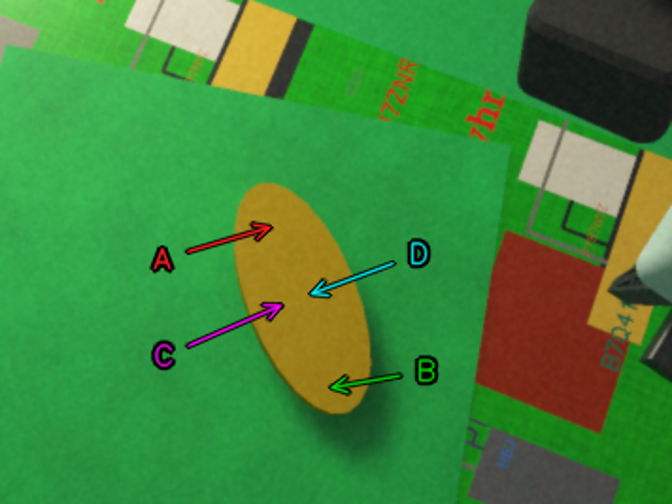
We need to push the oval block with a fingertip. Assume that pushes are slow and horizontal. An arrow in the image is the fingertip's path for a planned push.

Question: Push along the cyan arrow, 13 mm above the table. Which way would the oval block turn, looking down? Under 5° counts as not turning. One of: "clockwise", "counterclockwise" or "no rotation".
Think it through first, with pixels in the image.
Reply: The push goes from [393, 263] to [312, 293].
In the image, it goes mostly left.
The center of mass is at [299, 298].
The push's line passes through the center of mass.
Pushing left, through the center of mass, slides it with almost no turn.
Answer: no rotation
